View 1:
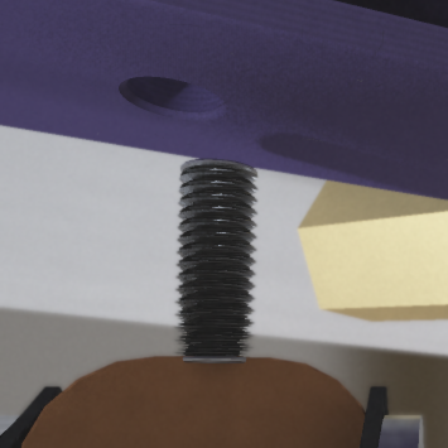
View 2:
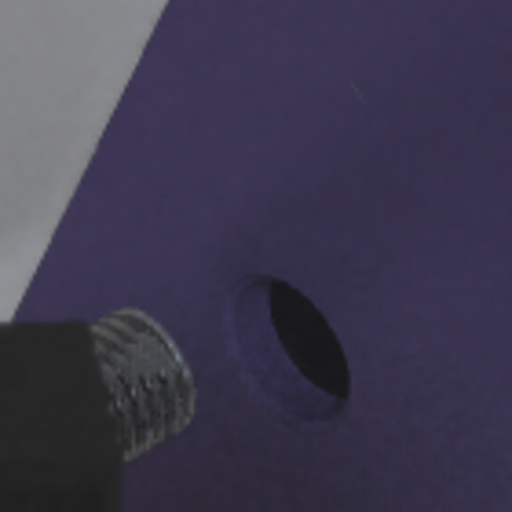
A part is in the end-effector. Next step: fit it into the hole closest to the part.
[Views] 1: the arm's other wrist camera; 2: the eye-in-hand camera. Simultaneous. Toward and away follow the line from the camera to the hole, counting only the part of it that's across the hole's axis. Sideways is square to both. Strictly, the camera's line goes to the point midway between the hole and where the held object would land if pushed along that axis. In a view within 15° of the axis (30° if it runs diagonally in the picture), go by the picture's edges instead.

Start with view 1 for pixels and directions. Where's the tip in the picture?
(219, 168)
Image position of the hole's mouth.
(174, 100)
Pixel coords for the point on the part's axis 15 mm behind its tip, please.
(215, 312)
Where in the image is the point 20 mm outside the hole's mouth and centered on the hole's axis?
(148, 303)
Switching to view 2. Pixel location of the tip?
(153, 366)
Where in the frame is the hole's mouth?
(284, 353)
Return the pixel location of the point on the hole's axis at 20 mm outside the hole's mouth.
(56, 491)
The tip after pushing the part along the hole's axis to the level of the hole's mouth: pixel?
(202, 338)
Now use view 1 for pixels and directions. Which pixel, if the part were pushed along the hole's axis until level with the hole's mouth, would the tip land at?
(224, 126)
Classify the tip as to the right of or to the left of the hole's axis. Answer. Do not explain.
right
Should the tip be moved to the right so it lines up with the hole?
no
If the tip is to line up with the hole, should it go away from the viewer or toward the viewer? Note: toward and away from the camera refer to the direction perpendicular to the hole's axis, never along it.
toward
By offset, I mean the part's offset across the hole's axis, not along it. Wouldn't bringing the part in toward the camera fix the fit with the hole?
Yes
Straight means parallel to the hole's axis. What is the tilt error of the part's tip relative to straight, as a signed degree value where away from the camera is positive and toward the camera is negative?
-2°
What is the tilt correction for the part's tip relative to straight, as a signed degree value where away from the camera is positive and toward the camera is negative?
+2°
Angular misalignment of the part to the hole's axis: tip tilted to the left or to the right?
left
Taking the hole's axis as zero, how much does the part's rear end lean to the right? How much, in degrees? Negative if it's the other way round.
5
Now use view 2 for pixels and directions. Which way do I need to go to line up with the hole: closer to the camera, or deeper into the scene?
Closer to the camera.
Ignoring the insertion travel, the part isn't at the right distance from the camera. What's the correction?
Bring it closer to the camera.
